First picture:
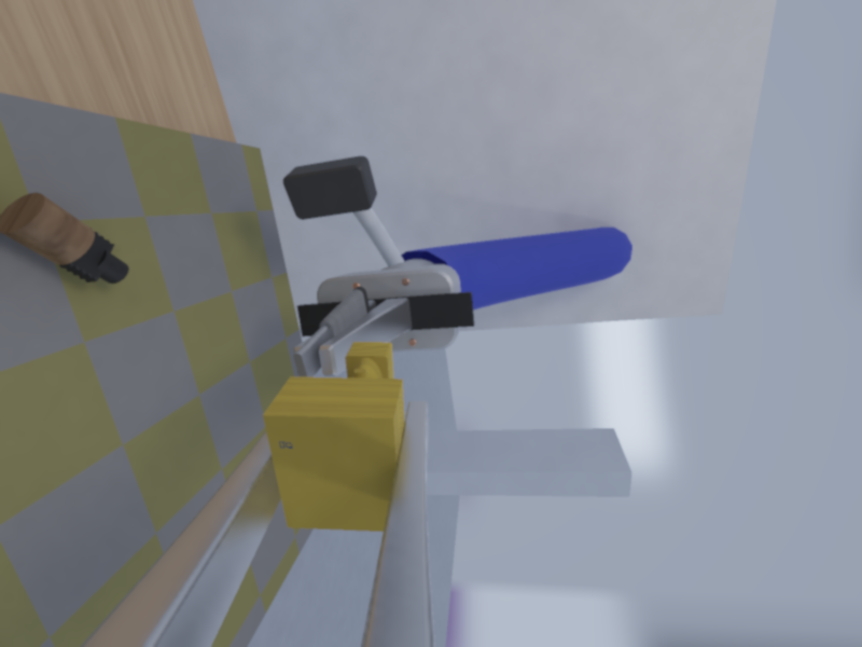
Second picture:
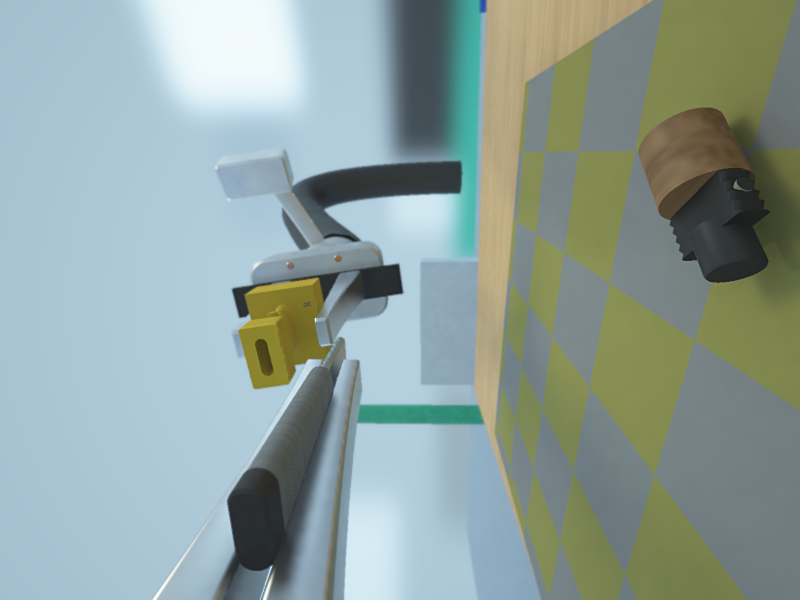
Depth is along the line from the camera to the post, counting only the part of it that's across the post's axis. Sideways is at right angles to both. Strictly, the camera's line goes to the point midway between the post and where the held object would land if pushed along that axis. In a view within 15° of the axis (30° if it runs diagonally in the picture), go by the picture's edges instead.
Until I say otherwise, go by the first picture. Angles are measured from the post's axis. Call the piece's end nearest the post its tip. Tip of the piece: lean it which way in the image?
Right
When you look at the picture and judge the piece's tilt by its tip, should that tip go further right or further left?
The tip should go further right.
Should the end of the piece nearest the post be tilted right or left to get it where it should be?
right
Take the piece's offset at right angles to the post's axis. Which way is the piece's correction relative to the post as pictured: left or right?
Left
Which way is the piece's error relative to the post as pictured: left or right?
Right
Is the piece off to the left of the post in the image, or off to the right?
It's off to the right.
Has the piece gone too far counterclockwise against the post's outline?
No
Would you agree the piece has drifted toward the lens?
Yes
